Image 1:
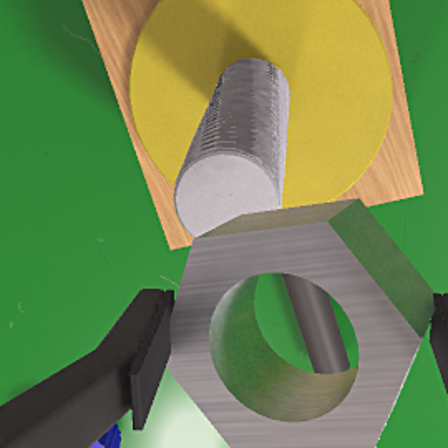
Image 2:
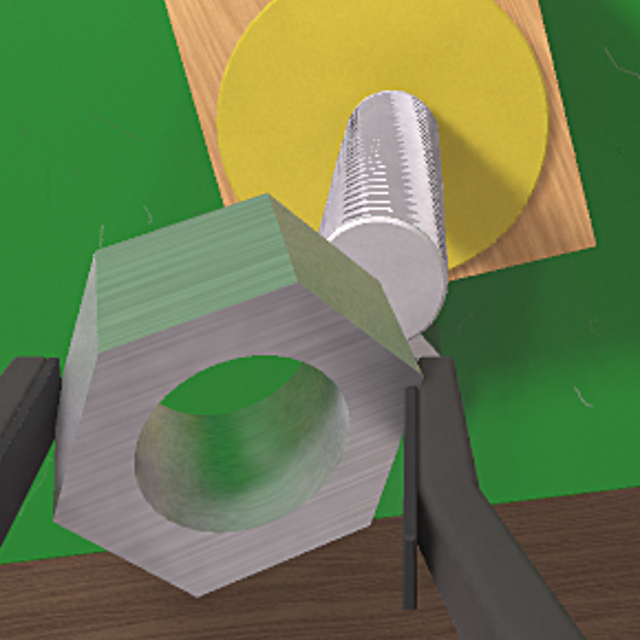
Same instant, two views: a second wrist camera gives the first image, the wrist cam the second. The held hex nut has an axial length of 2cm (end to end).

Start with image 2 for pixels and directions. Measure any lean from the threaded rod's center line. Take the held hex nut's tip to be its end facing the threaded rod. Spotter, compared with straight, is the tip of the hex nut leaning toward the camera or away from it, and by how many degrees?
Toward the camera, 7°

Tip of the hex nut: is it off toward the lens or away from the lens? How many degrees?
Toward the lens, 7°

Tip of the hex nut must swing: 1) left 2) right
2

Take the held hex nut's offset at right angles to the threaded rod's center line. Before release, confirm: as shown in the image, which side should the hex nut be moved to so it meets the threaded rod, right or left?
Right

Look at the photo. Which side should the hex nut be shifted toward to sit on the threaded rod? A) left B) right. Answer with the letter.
B

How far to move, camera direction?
2.3 mm away from the camera.
